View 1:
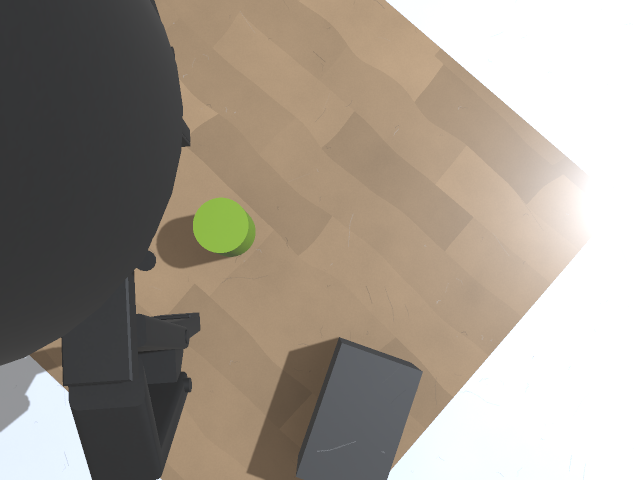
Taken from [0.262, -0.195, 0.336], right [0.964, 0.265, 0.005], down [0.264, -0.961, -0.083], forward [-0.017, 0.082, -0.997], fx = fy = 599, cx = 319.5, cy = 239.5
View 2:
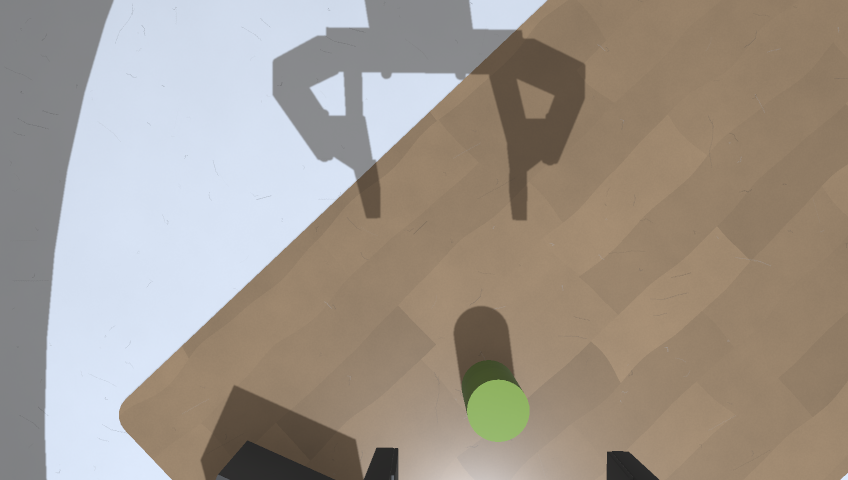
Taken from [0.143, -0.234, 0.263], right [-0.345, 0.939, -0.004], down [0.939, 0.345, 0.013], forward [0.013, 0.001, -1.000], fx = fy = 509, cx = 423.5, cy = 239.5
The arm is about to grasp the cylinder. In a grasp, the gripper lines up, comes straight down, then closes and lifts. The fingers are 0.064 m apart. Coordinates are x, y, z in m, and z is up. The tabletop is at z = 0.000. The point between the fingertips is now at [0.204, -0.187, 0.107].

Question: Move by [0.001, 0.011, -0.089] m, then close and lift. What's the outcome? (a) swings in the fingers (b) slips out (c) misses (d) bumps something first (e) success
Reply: e

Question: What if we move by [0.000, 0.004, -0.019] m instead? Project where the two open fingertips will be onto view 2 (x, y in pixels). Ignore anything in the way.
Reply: [412, 449] and [597, 452]

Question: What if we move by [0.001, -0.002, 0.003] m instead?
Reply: [388, 476] and [599, 479]

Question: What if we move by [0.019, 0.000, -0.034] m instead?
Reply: [385, 476] and [556, 479]
